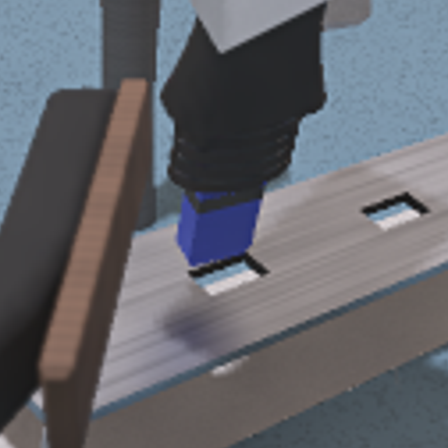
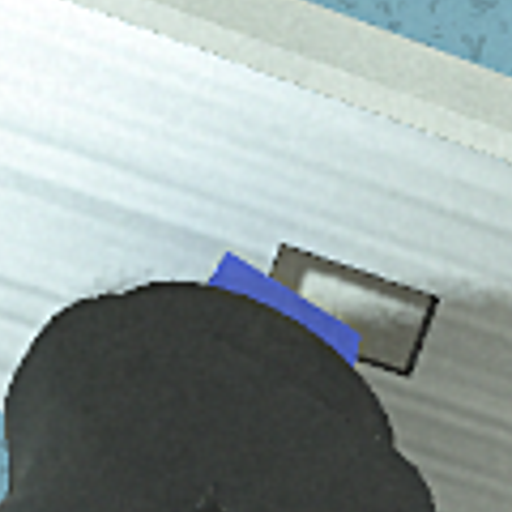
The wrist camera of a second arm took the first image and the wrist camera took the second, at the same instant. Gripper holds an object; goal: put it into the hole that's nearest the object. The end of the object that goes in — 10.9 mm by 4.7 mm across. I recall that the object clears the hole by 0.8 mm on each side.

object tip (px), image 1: [211, 251]
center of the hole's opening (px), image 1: [228, 272]
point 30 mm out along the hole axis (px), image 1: [263, 115]
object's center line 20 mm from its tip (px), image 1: [231, 160]
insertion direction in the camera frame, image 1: [-0.19, 0.80, 0.57]
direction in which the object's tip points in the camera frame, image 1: [-0.17, 0.67, 0.72]
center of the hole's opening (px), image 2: [346, 311]
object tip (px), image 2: [279, 313]
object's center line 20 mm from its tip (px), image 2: [247, 400]
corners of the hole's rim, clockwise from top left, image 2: [282, 245], [437, 299], [408, 376], [254, 324]
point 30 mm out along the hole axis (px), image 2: [407, 405]
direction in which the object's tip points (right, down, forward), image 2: [0.06, -0.32, 0.95]
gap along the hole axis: 6.7 mm
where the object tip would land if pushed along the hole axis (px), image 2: [271, 297]
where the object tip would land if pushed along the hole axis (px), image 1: [204, 285]
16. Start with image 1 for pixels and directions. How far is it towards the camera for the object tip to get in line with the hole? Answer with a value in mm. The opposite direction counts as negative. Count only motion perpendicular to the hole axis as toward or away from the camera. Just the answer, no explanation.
-4.7
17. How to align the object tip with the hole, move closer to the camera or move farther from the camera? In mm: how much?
4.7 mm farther
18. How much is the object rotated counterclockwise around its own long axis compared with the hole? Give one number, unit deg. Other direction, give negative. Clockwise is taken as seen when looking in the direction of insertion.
-12
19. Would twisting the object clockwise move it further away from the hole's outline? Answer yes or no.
Yes
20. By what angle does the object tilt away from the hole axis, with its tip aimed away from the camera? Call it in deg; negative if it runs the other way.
11
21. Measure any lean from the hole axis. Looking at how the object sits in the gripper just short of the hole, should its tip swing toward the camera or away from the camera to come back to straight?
Its tip should swing 11° toward the camera.
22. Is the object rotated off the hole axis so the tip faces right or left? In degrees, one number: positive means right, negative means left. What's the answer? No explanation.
0
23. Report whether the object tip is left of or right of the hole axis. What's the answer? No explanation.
left
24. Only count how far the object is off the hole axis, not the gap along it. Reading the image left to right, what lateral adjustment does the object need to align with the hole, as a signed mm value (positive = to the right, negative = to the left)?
+3.3 mm
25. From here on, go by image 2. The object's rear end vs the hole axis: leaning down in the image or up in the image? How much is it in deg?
4° down
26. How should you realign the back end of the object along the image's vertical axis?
Tilt it up
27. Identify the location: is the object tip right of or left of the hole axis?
left
